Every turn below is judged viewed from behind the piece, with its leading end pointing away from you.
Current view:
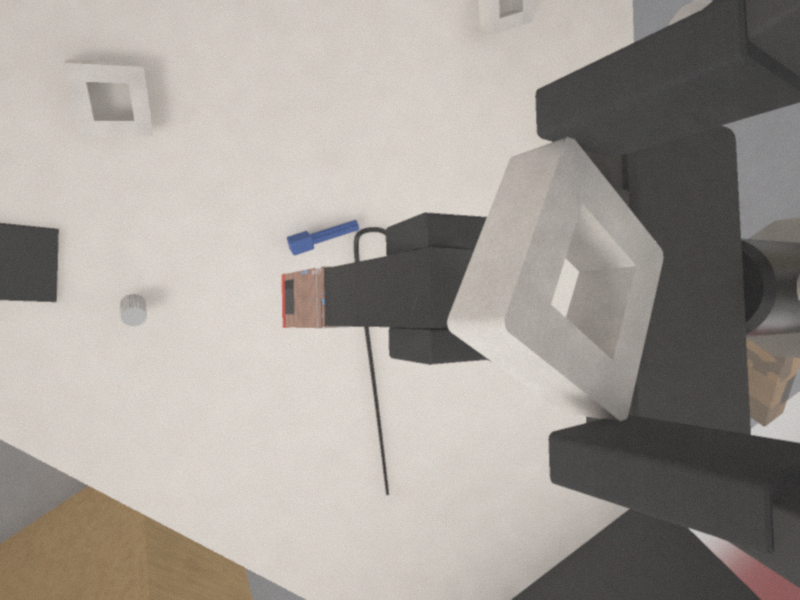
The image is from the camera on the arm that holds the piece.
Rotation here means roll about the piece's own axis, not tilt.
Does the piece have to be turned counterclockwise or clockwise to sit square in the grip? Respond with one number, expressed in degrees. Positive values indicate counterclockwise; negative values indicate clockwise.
+30.6
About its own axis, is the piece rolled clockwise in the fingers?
yes
